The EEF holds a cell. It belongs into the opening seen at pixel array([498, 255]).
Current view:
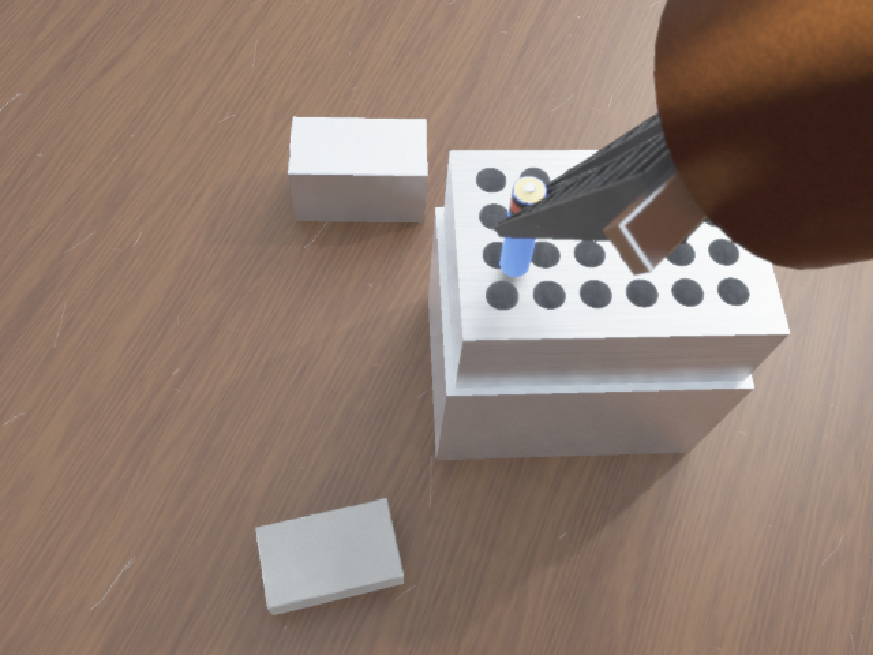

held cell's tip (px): [514, 264]
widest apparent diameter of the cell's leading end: 29 px
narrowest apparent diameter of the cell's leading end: 24 px
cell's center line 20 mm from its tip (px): [520, 233]
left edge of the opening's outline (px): [482, 251]
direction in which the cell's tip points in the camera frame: [-0.02, 0.45, 0.89]
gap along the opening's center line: 3.5 mm
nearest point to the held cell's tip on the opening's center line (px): [499, 250]
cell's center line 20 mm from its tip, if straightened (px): [523, 232]
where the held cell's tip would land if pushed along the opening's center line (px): [513, 269]

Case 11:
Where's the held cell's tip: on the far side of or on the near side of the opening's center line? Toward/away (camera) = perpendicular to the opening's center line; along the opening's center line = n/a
near side

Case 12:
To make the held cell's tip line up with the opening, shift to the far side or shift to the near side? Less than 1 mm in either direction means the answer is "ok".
far side

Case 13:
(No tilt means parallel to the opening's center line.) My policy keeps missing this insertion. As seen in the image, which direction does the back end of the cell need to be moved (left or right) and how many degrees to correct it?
Right, 2 degrees

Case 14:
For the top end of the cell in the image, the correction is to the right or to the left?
right
